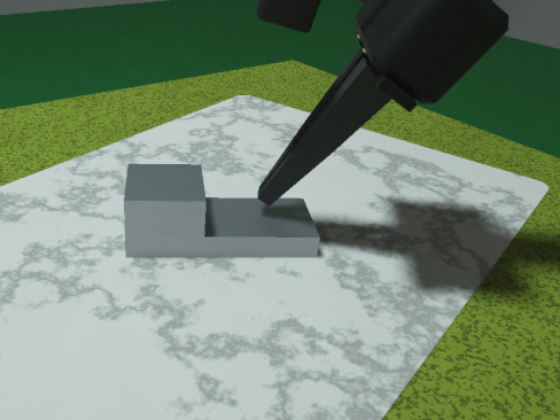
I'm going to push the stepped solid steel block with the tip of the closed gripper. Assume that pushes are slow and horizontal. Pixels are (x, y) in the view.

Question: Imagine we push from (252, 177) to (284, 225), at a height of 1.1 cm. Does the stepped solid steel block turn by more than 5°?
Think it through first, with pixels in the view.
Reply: In the view, it goes mostly down.
The center of mass is at (197, 215). Projected to the push's height, it's at (197, 222).
The push's line passes right of the center of mass.
Pushing down, right of the center of mass, turns it clockwise.
Answer: Yes
